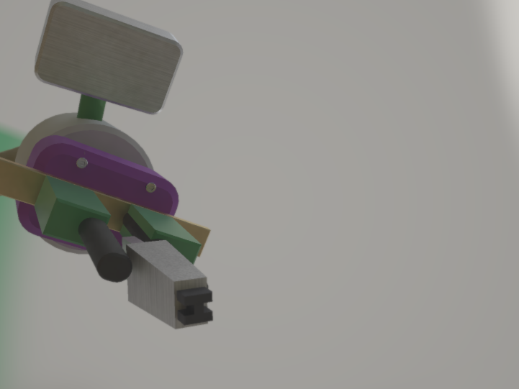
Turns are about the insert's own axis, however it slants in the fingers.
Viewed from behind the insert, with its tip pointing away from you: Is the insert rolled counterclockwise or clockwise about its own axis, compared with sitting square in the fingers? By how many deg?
Clockwise, 22.5°
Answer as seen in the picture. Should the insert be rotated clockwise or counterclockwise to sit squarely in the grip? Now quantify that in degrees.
Clockwise, 22.5°
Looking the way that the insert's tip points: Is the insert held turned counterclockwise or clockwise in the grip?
Clockwise
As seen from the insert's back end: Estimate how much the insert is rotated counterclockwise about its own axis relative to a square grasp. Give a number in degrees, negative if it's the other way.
-22.5
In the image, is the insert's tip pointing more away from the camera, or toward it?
Toward
